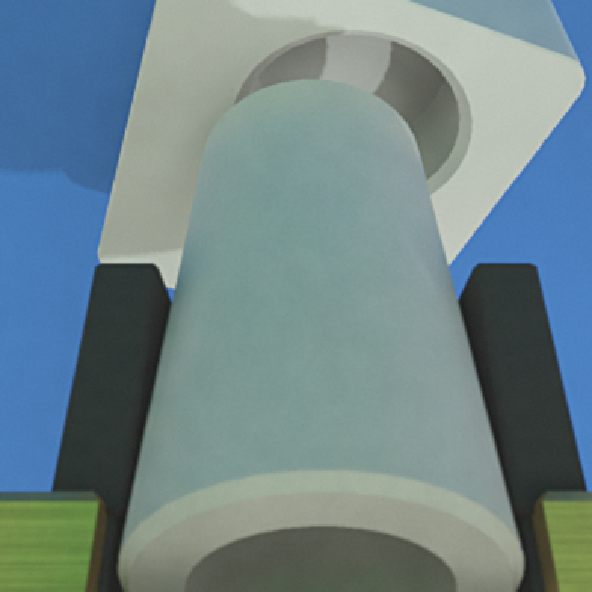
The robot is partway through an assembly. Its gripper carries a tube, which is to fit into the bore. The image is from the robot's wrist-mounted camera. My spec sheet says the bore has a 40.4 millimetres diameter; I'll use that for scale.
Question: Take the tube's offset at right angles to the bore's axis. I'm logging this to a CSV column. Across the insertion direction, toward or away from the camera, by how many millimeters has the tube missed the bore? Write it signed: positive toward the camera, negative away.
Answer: -2.7
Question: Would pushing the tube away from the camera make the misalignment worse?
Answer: Yes
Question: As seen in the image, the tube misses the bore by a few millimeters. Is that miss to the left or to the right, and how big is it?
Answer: To the left, 6.8 mm
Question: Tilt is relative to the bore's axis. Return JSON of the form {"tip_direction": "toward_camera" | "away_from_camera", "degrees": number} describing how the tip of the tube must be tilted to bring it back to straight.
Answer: {"tip_direction": "toward_camera", "degrees": 6}
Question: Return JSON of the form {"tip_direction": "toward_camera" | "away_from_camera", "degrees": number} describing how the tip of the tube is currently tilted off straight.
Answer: {"tip_direction": "away_from_camera", "degrees": 6}
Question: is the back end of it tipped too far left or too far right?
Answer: right
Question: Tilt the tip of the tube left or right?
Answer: Right
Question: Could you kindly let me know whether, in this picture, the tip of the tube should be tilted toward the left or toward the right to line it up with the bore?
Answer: The tip should be tilted toward the right.
